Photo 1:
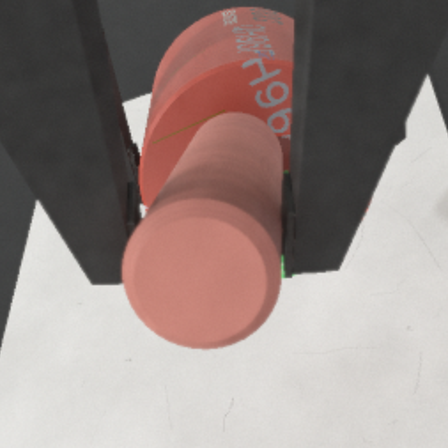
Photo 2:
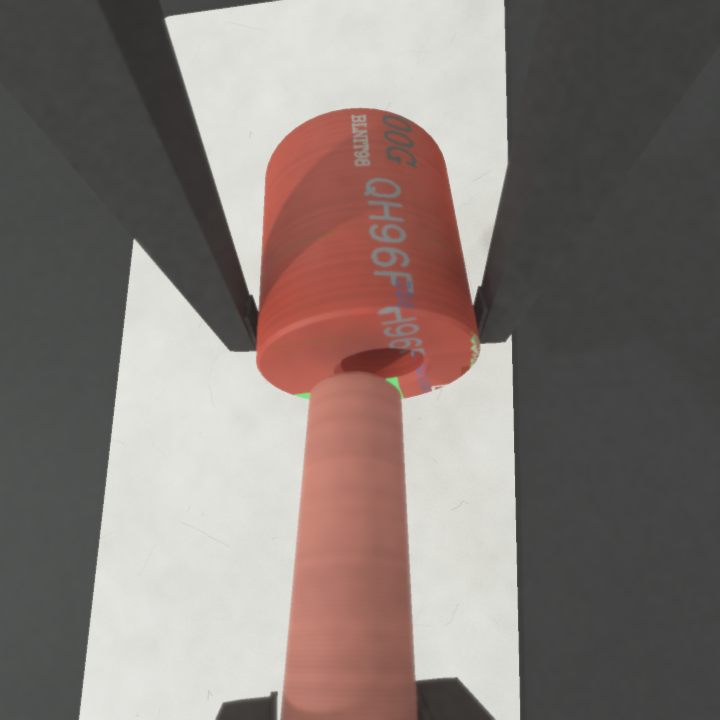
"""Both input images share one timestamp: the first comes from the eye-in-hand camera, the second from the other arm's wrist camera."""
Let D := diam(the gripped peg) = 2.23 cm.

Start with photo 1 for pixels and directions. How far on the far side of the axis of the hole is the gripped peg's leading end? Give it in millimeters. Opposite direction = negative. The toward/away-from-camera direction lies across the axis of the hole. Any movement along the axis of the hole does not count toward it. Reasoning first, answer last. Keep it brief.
Photo 1: tip at [235, 158], hole at [274, 183]
Photo 2: tip at [355, 392], hole at [382, 369]
Let g be the gap along the axis, d the offset away from photo 1's camera, and s the offset to the right in photo 1
s ≈ -8.4 mm
In photo 1 it looks -7.9 mm out along the axis: 0.39 g + 0.92 d + 0.05 s = -7.9
In photo 2 it looks 4.9 mm out along the axis: 0.92 g + 0.39 d + 0.04 s = 4.9
Solving: g = 11.1 mm, d = -12.9 mm
Answer: -12.9
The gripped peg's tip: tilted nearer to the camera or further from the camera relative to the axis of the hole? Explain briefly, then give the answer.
Tip at [235, 158]
50 mm back along its center line: [219, 213]
If it were straight, that would be at [247, 255]
The difference has a component of 44.1 px nearer to the camera
At about 4.97 px/mm, that's 44.1 / 4.97 = 8.9 mm
Its back end leans asin(8.9 / 50) = 10° that way, so its tip points further from the camera
Answer: Further
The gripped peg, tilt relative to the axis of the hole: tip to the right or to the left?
Right
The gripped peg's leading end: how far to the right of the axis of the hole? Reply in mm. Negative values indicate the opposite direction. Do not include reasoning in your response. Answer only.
-8.4
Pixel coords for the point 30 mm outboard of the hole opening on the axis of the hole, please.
[286, 234]
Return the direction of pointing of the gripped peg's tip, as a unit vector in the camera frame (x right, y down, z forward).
[0.08, -0.36, 0.93]
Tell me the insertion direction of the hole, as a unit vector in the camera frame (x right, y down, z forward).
[-0.02, -0.51, 0.86]
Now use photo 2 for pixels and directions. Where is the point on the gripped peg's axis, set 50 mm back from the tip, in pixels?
[350, 631]
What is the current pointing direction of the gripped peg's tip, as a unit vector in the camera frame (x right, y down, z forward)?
[0.01, -0.82, 0.58]
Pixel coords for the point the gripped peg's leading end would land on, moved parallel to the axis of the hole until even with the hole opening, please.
[353, 351]
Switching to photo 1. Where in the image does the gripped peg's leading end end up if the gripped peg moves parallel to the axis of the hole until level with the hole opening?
[234, 142]
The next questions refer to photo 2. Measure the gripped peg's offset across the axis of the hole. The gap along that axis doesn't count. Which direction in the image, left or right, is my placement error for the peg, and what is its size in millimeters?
Left, 7.5 mm
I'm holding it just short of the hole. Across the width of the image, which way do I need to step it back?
To the right.
